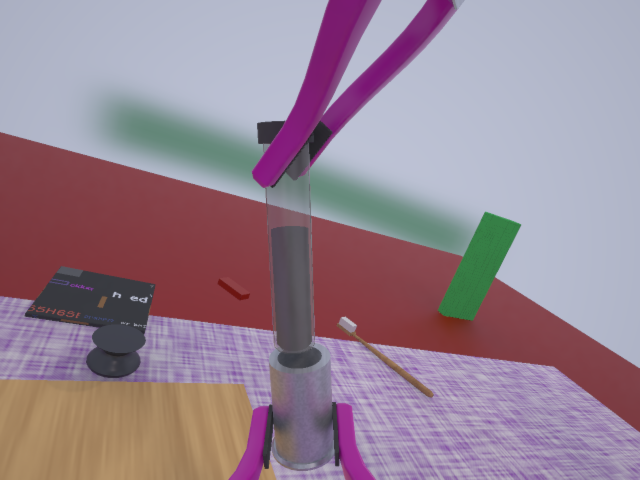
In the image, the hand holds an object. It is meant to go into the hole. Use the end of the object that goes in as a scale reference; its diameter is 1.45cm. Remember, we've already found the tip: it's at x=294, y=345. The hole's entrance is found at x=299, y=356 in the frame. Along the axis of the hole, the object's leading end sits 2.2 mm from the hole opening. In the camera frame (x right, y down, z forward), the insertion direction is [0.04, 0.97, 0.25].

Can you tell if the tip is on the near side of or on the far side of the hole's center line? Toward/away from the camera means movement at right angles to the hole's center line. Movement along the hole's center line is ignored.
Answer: Far side

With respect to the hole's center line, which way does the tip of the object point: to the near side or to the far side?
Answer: Near side

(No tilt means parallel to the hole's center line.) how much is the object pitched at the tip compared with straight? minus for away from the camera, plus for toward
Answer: +2°

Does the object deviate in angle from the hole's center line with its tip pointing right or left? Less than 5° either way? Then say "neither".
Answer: neither

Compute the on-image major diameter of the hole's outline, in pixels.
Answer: 44 px

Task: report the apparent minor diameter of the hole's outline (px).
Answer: 23 px

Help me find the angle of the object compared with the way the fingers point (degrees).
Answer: 43°

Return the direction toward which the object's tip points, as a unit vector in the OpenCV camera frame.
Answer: [0.03, 0.98, 0.22]

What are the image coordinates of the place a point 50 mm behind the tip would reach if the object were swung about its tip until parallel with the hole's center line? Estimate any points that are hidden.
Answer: x=286, y=205

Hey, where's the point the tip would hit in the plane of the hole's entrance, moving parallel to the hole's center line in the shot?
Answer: x=294, y=351
